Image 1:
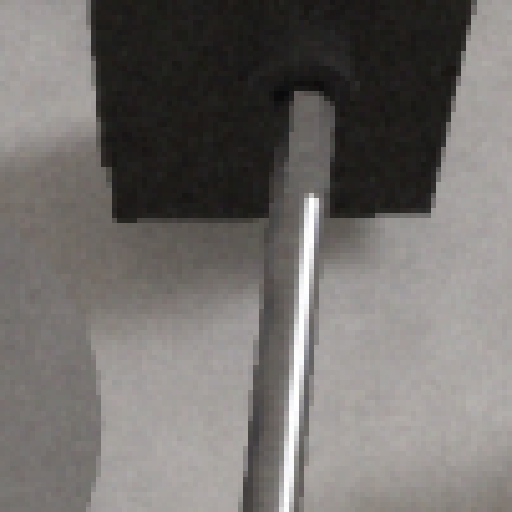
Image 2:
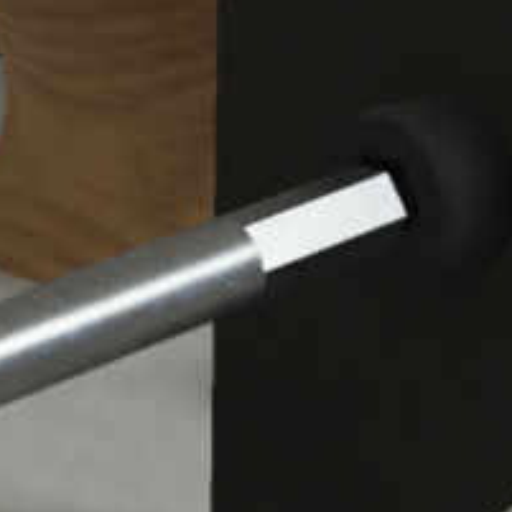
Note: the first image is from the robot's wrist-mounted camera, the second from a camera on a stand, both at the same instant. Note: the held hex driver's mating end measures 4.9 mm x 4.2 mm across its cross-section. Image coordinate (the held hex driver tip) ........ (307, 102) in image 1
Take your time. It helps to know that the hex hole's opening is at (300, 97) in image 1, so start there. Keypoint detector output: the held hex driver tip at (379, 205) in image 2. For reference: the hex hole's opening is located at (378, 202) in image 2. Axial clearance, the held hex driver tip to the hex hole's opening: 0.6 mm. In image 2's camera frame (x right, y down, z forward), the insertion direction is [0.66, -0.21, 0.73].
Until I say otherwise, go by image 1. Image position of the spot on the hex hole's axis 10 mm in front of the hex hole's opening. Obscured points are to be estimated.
(307, 192)

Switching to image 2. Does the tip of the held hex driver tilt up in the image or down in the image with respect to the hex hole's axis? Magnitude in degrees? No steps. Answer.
Up, 6°

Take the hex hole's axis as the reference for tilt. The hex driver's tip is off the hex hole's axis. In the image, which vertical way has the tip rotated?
Up

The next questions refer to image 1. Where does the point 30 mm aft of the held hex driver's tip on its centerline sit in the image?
(278, 429)

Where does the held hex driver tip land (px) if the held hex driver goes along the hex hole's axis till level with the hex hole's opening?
(306, 97)

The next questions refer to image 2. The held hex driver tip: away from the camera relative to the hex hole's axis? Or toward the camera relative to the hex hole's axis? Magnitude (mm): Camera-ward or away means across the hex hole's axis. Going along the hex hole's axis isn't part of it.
Toward, 0.5 mm

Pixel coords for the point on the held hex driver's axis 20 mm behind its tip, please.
(79, 322)

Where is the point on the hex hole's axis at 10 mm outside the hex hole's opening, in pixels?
(249, 232)

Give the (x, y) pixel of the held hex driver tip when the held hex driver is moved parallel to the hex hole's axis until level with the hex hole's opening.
(386, 203)

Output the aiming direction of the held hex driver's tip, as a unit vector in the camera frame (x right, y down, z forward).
[0.74, -0.33, 0.58]

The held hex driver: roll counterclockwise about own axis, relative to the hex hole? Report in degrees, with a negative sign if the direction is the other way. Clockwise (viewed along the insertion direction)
+1

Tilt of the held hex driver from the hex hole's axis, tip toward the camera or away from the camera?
Toward

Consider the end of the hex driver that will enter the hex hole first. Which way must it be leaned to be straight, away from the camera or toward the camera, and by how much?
Away from the camera, 10°

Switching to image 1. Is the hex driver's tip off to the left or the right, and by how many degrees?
The right, 8°
